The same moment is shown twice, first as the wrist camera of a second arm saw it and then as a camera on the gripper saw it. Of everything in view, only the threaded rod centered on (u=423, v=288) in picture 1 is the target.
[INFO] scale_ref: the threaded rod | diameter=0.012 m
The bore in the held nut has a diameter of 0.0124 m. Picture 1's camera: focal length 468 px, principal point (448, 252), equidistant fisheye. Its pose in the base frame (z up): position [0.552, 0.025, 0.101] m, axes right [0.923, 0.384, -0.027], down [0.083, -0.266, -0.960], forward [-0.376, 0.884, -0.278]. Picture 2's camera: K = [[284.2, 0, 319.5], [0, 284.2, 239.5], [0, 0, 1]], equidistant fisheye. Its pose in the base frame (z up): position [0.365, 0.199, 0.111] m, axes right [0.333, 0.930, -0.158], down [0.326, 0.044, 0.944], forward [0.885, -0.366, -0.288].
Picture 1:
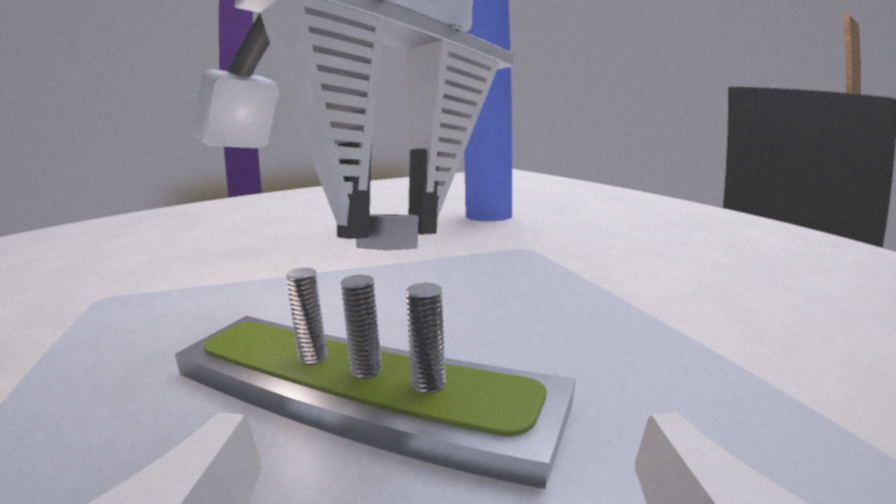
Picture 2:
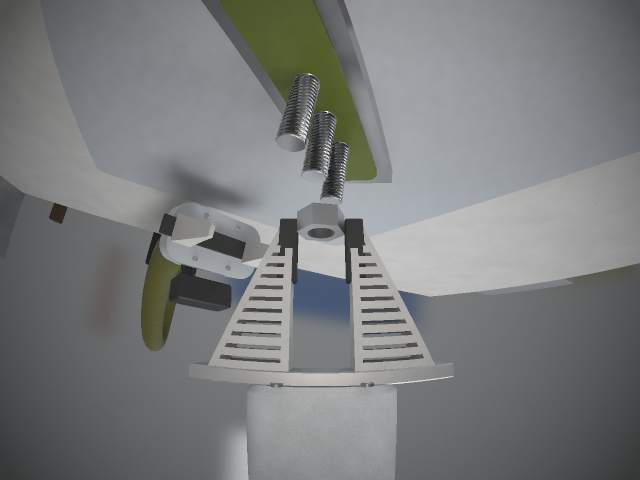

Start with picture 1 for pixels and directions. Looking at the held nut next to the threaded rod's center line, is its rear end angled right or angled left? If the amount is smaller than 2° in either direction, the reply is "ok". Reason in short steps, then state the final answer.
Leading end at (386, 246)
10 mm back along its center line: (387, 215)
If it were straight, that would be at (385, 216)
The difference has a component of 2.2 px right
At about 3.12 px/mm, that's 2.2 / 3.12 = 0.7 mm
Its rear end leans asin(0.7 / 10) = 4° that way, so its leading end points left
Answer: right
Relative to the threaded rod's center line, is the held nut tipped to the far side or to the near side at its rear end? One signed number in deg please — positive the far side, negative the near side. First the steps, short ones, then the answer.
If it were straight, the held nut would be seen about 75° from end-on
It's seen about 84° from end-on
Its rear end leans 84 - 75 = 9° to the far side, so its leading end points to the near side
Answer: 9
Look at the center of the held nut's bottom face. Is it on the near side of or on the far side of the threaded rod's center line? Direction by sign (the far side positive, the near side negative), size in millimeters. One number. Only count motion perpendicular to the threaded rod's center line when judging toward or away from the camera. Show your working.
Picture 1: leading end at (386, 246), threaded rod at (423, 288)
Picture 2: leading end at (321, 212), threaded rod at (330, 201)
Let g be the gap along the axis, d the offset away from picture 1's camera, and s the offset to the right in picture 1
s ≈ -11.0 mm
In picture 1 it looks 14.0 mm out along the axis: 0.94 g + 0.35 d + 0.01 s = 14.0
In picture 2 it looks 5.8 mm out along the axis: 0.91 g - 0.32 d + 0.27 s = 5.8
Solving: g = 12.2 mm, d = 7.4 mm
Answer: 7.4
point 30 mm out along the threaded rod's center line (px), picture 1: (419, 194)
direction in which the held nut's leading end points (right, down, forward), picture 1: [-0.03, 0.99, 0.12]
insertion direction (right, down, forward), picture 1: [0.03, 0.96, 0.28]
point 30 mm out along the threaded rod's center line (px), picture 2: (321, 257)
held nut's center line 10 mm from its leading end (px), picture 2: (321, 232)
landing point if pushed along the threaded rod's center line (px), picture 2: (325, 189)
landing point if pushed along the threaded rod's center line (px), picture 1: (389, 282)
